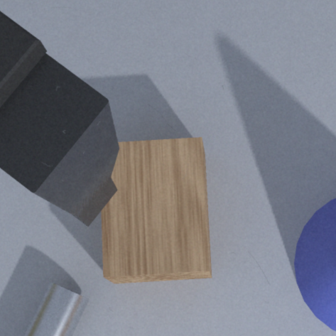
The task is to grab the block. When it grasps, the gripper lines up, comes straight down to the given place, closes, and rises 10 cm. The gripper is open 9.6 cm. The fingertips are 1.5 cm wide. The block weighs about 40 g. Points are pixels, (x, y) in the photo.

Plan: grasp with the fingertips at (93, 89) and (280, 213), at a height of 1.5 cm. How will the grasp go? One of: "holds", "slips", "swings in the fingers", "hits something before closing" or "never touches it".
slips
